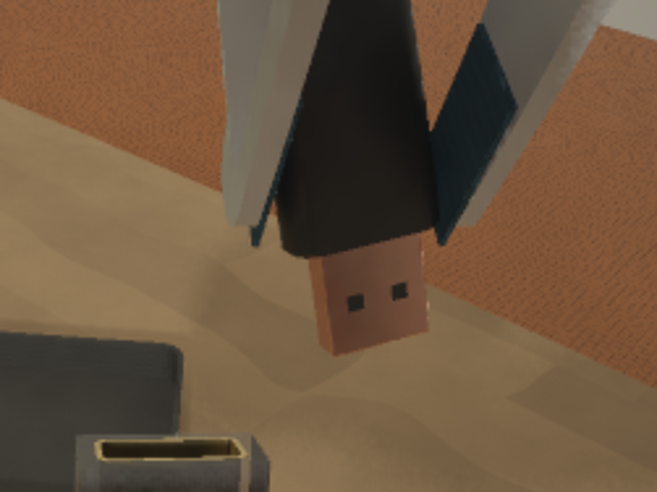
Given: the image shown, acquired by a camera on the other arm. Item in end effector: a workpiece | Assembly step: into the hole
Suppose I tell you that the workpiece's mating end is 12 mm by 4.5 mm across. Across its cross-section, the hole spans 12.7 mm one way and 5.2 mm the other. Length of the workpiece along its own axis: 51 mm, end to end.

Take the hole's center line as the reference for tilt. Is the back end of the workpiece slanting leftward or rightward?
It slants leftward.

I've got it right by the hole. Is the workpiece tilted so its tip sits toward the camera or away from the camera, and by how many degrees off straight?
Tip away from the camera, 10.4°

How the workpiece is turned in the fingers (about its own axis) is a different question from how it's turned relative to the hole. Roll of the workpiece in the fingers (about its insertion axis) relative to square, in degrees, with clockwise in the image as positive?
-4.9°

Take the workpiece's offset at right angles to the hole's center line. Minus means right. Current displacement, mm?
-20.3 mm

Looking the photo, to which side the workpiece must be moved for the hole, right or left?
Left

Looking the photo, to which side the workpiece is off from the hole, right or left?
Right

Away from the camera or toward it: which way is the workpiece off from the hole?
away

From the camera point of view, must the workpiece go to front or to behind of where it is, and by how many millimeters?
To front, 22.5 mm
